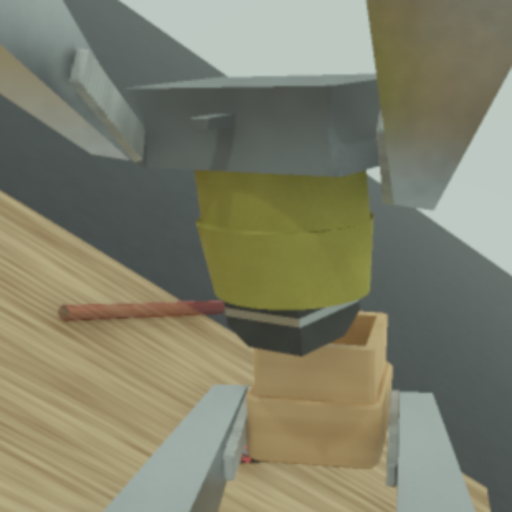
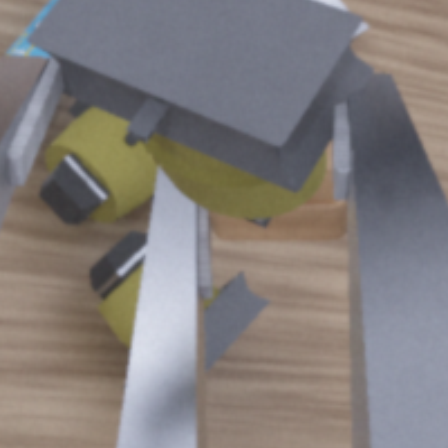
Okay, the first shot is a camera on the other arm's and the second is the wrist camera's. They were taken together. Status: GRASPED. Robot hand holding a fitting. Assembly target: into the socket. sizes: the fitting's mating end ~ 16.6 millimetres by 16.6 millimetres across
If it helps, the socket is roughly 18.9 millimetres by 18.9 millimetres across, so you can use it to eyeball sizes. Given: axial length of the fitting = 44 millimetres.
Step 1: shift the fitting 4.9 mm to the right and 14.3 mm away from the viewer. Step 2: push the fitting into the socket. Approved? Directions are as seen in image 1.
Not yet. Swing the fitting's tail end 6° to the right, pivoting on its tip. Roll it 29° anticlockwise, as seen from its tail end. Then make that move, and slide it straight in.
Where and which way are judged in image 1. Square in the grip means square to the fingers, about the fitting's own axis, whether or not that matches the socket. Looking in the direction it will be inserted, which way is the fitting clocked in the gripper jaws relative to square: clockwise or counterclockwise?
Clockwise
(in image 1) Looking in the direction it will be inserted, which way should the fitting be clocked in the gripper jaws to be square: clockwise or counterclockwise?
Counterclockwise
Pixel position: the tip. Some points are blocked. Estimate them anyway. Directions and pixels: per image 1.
(297, 341)
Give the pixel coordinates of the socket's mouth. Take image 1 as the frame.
(323, 326)
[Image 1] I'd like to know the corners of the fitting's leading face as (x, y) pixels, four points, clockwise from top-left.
(248, 347), (292, 327), (344, 335), (302, 356)
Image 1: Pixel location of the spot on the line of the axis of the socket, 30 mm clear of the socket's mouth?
(325, 169)
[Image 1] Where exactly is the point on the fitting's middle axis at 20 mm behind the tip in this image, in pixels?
(285, 230)
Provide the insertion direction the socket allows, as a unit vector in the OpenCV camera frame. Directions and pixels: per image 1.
[-0.05, 0.92, 0.39]
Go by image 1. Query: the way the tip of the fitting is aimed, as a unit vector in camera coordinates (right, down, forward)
[0.06, 0.92, 0.39]
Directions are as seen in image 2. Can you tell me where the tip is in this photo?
(254, 182)
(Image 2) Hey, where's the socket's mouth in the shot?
(272, 115)
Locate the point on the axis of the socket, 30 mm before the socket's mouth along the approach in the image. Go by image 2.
(257, 13)
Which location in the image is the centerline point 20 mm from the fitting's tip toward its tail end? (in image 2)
(229, 120)
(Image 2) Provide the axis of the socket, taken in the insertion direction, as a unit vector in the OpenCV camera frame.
[0.03, 0.57, 0.82]
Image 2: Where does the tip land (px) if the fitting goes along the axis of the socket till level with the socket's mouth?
(255, 188)
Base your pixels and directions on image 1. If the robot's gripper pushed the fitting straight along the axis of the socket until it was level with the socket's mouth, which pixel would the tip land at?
(297, 351)
